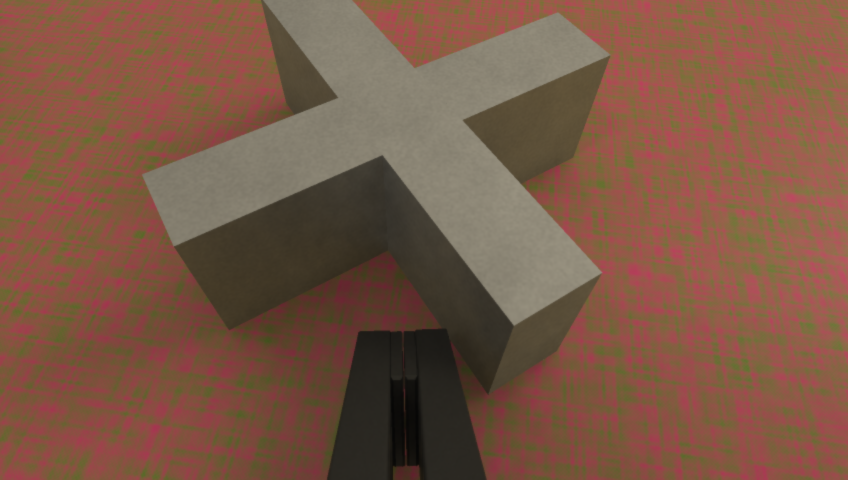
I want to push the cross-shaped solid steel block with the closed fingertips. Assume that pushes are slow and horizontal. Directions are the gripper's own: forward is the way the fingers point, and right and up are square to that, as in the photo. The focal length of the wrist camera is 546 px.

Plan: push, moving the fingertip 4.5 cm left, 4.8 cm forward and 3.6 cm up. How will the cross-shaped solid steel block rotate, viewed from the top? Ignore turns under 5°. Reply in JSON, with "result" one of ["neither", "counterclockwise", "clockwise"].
{"result": "clockwise"}

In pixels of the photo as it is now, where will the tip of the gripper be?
(216, 143)

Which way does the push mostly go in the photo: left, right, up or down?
up

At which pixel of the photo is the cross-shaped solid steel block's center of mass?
(400, 164)

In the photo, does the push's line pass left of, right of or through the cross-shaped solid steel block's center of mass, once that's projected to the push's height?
Left of it

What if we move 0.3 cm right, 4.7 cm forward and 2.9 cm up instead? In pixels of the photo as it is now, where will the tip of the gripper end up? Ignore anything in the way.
(412, 166)
